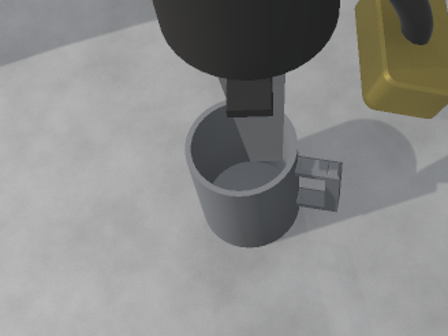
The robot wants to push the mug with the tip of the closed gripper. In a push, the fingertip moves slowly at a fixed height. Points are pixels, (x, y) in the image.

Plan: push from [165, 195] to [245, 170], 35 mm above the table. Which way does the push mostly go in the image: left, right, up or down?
right

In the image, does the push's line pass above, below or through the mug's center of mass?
Above it

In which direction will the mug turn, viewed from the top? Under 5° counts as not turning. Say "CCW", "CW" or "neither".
CW
